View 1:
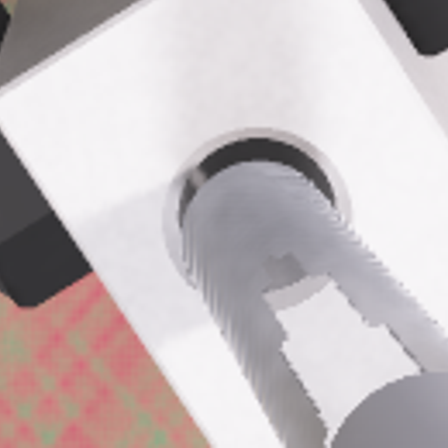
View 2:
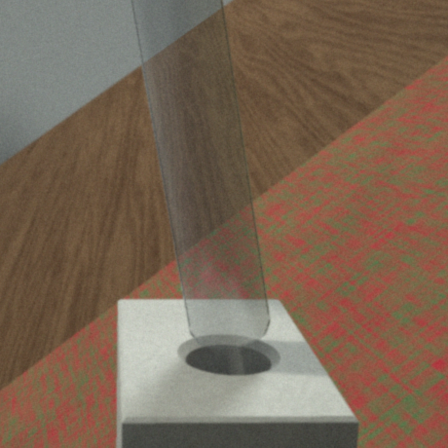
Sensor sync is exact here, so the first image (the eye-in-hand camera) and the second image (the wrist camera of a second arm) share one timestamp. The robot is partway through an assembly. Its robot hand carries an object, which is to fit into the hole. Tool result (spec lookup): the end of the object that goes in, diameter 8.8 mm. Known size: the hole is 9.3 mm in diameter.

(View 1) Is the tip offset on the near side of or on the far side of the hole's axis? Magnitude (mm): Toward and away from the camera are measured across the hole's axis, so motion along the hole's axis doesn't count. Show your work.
View 1: tip at (254, 235), hole at (257, 220)
View 2: tip at (230, 332), hole at (228, 353)
Let g be the gap along the axis, d the offset away from view 1's camera, and s the offset to the right in view 1
s ≈ -0.2 mm
In view 1 it looks 0.8 mm out along the axis: 0.32 g + 0.95 d = 0.8
In view 2 it looks 2.2 mm out along the axis: 0.92 g + 0.36 d + 0.15 s = 2.2
Solving: g = 2.4 mm, d = 0.0 mm
Answer: 0.0 mm
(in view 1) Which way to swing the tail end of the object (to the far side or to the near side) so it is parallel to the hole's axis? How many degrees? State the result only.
far side, 8°
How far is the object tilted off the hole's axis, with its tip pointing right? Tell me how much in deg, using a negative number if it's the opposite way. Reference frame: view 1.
-8
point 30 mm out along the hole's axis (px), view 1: (256, 431)
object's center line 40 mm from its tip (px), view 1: (388, 423)
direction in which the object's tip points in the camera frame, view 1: [-0.16, 0.04, 0.99]
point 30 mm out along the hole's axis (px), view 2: (239, 73)
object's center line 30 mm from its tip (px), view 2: (185, 54)
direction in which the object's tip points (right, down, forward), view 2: [0.18, 0.95, 0.24]
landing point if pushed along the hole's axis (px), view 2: (229, 353)
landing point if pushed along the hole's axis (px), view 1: (254, 220)
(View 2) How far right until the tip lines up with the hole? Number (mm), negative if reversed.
-0.2
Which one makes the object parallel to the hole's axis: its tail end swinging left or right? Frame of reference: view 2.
right
